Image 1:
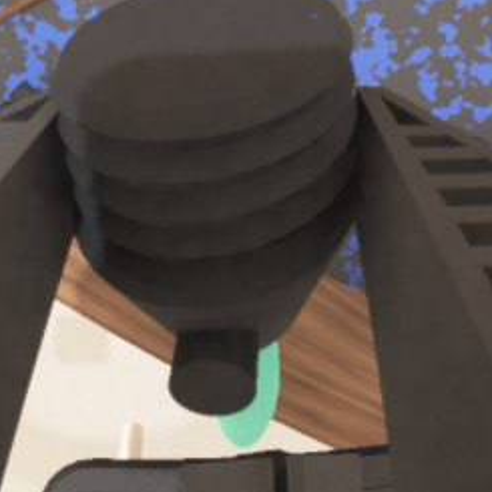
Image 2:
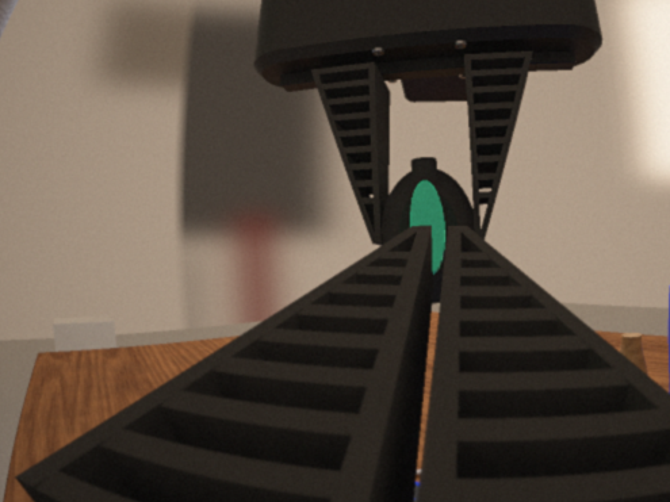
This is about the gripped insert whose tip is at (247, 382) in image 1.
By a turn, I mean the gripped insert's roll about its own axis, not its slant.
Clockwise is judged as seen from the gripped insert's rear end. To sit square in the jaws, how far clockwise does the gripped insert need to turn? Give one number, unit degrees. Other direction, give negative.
-2
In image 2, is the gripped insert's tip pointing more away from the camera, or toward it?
Toward
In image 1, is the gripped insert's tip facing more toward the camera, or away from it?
Away
